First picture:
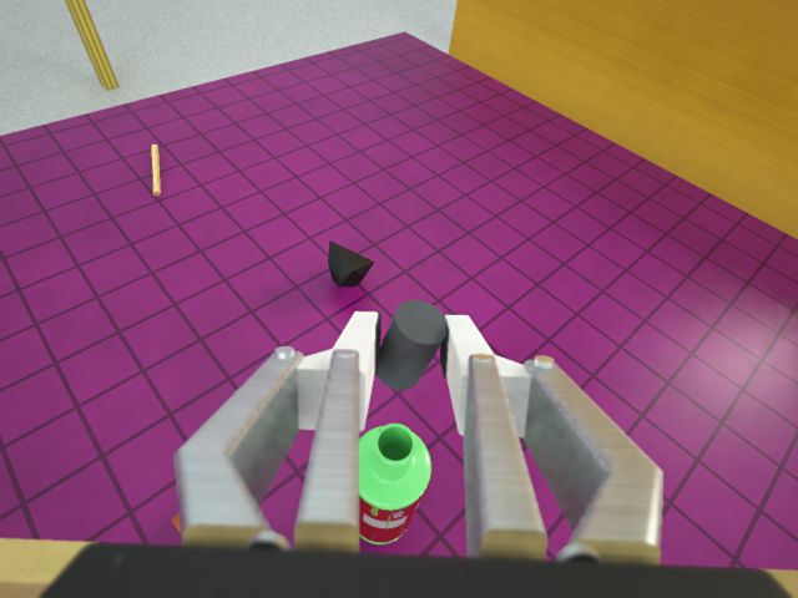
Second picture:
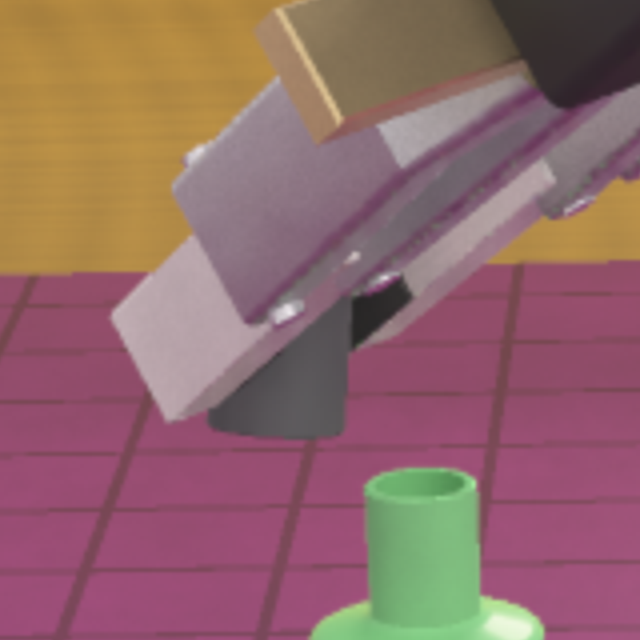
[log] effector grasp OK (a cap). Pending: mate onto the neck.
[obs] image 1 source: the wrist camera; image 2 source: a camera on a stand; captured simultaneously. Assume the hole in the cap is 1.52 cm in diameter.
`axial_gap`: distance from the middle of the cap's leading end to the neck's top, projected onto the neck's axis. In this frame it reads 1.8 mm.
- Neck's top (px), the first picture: (395, 443)
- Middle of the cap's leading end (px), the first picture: (397, 368)
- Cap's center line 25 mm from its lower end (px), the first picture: (418, 327)
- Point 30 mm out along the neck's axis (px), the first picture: (404, 402)
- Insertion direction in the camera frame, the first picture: [-0.09, 0.63, 0.77]
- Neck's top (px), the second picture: (420, 484)
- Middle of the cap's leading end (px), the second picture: (275, 429)
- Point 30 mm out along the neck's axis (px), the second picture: (410, 252)
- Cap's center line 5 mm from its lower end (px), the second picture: (277, 391)
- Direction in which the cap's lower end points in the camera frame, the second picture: [-0.05, 0.99, 0.10]
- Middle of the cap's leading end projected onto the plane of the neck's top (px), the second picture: (276, 442)
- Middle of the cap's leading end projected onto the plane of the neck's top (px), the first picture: (397, 371)

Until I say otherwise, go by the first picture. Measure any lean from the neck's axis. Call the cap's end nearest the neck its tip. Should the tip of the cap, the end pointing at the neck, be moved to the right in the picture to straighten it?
Yes

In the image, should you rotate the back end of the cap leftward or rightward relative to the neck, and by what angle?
Leftward, 10°

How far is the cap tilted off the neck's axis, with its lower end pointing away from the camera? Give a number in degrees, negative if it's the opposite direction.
-5

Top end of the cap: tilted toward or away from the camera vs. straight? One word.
away

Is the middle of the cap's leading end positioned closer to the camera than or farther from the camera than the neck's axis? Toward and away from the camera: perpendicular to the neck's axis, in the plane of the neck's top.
Farther

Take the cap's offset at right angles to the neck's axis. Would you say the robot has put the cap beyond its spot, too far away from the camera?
Yes
